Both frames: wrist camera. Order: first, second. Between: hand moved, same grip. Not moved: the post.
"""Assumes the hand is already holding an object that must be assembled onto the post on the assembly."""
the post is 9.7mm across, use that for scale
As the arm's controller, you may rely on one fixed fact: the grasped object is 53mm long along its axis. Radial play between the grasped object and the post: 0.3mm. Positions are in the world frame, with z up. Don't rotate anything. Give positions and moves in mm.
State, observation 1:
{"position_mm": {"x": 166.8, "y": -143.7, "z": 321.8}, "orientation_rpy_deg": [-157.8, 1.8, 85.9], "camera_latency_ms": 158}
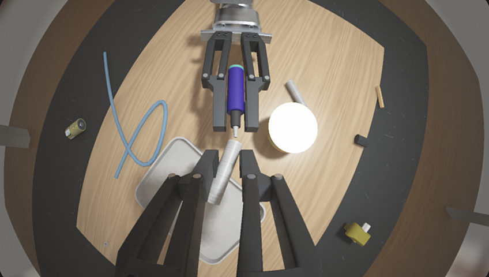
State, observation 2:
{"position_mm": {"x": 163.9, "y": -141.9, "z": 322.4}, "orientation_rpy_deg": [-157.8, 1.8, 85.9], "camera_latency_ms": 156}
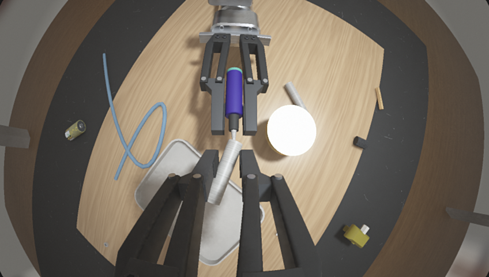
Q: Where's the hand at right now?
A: {"x": 163.9, "y": -141.9, "z": 322.4}
